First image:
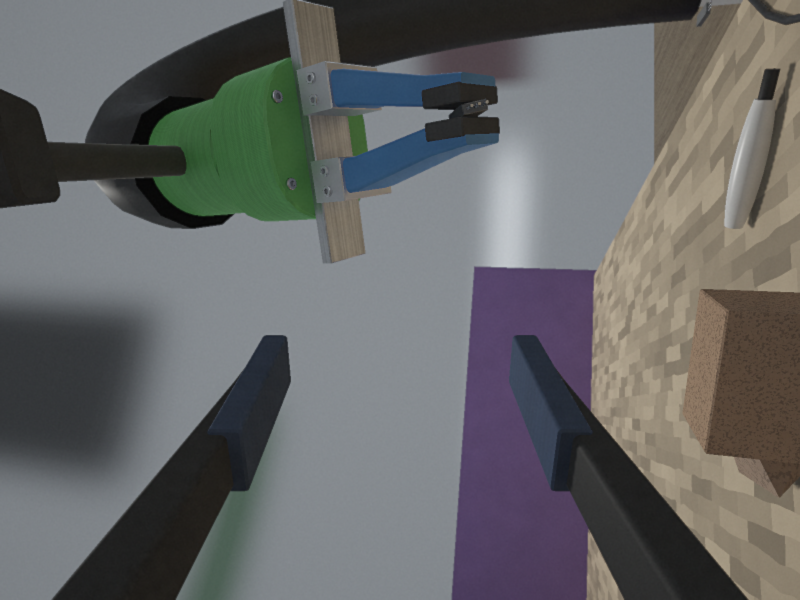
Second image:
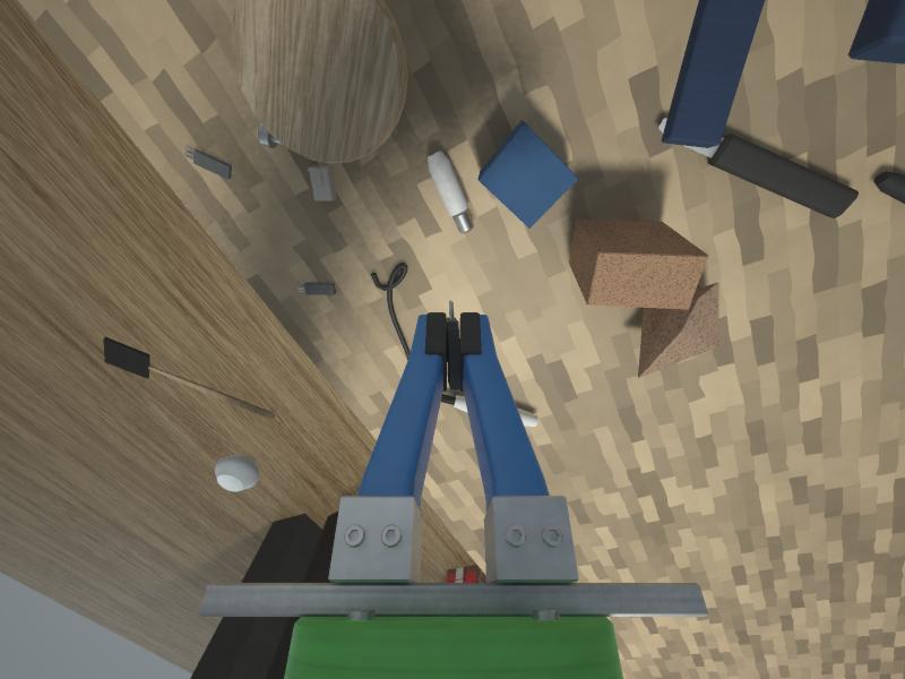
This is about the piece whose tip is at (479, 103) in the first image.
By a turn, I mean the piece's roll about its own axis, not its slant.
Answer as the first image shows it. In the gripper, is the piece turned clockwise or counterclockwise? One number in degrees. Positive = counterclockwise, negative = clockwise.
6

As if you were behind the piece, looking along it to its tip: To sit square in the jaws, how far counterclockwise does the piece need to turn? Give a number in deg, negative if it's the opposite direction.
6
